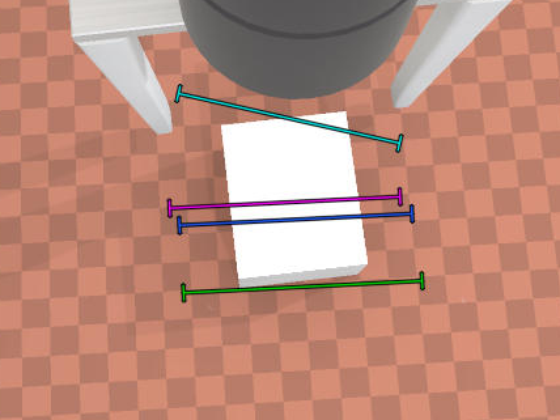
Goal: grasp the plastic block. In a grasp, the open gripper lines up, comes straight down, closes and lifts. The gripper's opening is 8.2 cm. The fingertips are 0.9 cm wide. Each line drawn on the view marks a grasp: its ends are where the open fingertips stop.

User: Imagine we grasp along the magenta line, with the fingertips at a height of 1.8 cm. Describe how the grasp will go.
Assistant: It's held firmly, and lifts cleanly.
